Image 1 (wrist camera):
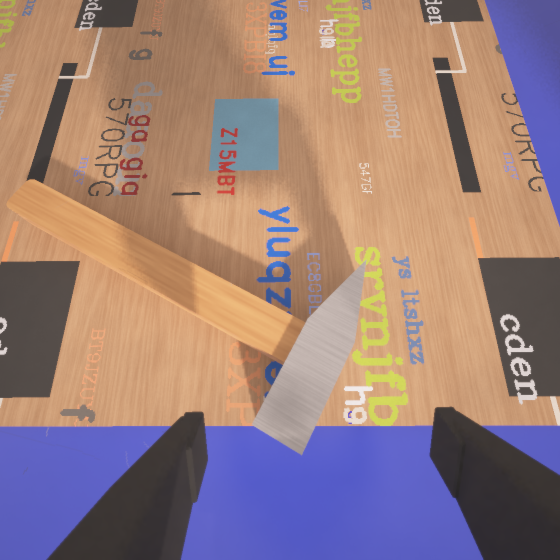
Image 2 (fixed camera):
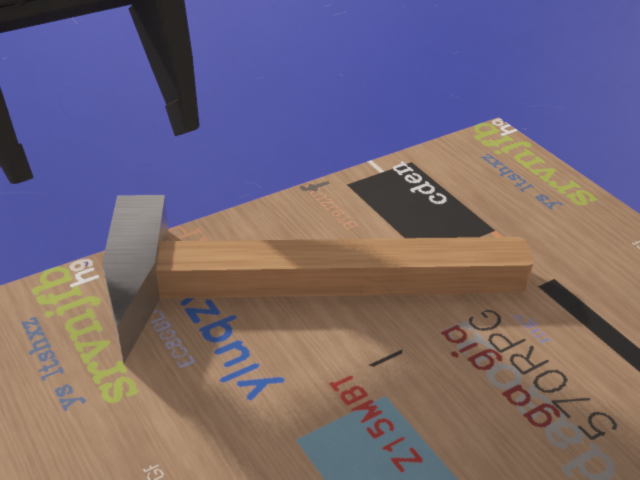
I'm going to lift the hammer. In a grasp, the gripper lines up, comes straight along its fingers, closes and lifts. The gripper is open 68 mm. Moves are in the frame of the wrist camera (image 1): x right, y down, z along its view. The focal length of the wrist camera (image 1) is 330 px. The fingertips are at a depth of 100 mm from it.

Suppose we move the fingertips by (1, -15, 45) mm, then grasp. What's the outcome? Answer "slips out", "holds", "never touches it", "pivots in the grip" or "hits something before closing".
slips out

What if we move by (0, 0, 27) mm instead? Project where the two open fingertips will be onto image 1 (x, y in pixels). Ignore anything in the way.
(221, 403) and (399, 399)

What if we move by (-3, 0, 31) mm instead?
(216, 399) and (387, 395)

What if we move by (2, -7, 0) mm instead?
(212, 412) and (436, 407)
